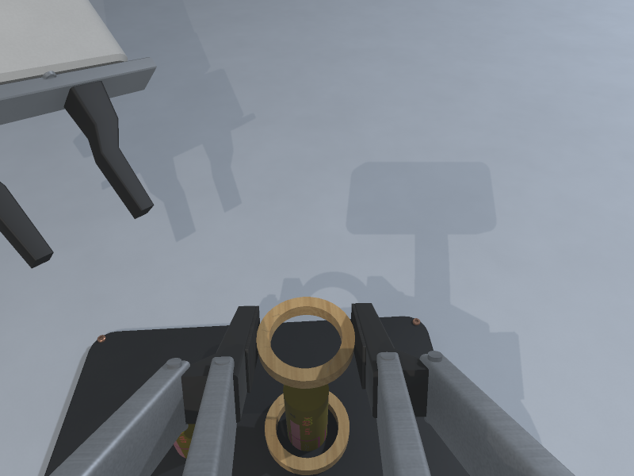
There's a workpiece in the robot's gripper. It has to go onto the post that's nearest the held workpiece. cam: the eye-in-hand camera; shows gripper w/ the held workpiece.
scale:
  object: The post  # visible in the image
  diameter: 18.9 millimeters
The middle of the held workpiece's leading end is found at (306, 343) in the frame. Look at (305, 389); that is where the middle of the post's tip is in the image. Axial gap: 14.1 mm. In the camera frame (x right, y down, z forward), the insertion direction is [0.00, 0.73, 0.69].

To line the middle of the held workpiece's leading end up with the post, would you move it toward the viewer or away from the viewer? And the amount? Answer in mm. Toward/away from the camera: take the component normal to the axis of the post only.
toward, 12.4 mm
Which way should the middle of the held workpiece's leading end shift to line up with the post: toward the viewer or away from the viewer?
toward
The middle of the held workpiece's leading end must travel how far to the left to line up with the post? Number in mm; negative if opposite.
0.6
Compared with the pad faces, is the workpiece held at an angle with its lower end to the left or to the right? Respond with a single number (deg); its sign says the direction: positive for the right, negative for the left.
0
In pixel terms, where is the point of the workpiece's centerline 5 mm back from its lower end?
(305, 337)
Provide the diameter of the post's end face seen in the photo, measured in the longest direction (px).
46 px
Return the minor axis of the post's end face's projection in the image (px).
43 px
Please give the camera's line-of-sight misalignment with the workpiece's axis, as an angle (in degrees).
33°
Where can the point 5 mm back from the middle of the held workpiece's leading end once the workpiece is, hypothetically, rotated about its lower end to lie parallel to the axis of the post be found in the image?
(305, 337)
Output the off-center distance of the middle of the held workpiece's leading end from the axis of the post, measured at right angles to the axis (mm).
12.4 mm
